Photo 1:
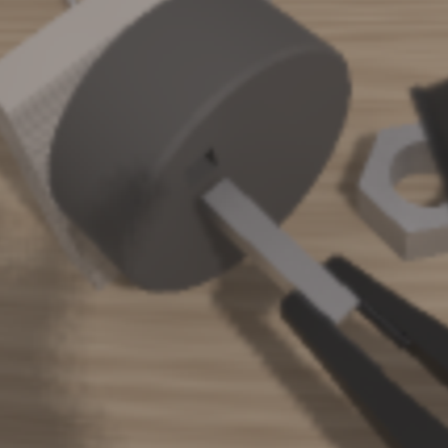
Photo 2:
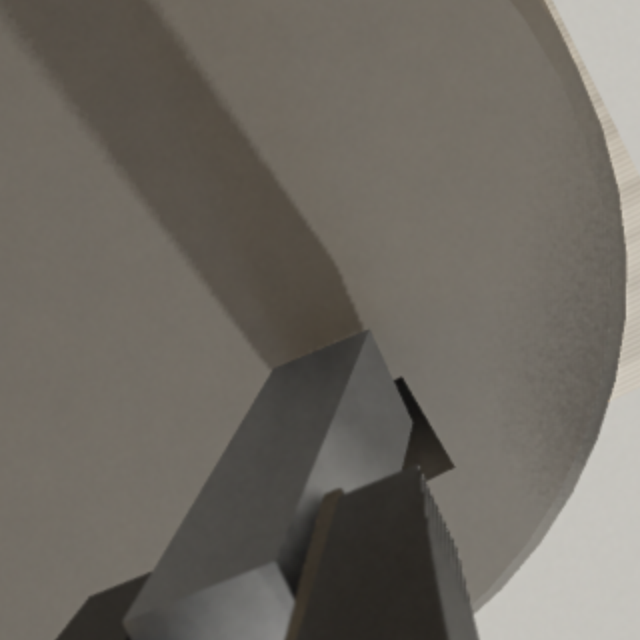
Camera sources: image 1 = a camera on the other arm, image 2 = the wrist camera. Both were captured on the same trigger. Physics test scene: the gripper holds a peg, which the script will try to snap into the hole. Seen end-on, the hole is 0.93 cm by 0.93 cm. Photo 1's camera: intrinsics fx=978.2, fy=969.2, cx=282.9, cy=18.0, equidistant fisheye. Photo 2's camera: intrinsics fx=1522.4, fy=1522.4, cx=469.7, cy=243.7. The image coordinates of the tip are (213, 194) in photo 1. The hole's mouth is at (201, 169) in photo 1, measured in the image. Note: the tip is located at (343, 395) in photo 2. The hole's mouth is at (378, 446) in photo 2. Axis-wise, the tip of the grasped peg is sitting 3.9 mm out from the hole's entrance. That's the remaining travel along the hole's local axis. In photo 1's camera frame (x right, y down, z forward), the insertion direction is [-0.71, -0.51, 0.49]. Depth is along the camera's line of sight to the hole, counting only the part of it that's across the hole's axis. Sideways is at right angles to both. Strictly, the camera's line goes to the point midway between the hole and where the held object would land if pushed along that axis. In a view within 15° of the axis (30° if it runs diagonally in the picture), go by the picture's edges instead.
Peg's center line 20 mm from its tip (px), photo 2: (306, 486)
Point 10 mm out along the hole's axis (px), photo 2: (376, 508)
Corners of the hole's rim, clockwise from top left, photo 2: (299, 426), (402, 376), (455, 467), (355, 515)
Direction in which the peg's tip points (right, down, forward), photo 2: [0.04, -0.19, 0.98]
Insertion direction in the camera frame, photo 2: [-0.04, -0.33, 0.94]
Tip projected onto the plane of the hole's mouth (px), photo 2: (344, 374)
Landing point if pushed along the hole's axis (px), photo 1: (202, 185)
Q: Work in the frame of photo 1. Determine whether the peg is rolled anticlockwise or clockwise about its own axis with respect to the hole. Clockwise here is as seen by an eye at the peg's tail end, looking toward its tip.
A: Clockwise
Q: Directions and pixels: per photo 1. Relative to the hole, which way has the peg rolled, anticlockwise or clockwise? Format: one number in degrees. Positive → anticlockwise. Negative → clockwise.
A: -4
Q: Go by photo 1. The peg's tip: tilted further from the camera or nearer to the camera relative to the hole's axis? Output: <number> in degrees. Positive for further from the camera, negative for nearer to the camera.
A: -9
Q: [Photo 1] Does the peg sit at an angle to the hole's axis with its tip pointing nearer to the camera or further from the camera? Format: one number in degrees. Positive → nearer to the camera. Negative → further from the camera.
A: 9
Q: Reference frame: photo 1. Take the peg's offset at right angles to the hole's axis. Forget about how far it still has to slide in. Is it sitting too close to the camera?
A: No
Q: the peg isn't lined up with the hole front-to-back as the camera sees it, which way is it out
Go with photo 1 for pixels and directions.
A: back, away from the camera
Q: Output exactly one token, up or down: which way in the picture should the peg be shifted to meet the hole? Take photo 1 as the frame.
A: up
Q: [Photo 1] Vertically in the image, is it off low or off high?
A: Low
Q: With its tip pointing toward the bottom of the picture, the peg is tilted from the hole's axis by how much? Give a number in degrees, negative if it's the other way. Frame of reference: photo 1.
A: -3
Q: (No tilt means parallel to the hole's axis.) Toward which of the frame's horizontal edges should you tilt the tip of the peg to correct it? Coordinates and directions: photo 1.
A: Toward the bottom edge
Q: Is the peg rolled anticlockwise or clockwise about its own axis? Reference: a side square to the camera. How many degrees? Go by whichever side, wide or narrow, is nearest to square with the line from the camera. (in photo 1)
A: Can't tell exactly from this view: probably between 37° clockwise and 23° anticlockwise. I'd look again from closer, or from another side.
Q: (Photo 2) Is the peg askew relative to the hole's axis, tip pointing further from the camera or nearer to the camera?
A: Further
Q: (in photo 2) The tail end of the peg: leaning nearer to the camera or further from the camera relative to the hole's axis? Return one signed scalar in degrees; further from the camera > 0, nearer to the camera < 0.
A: -8
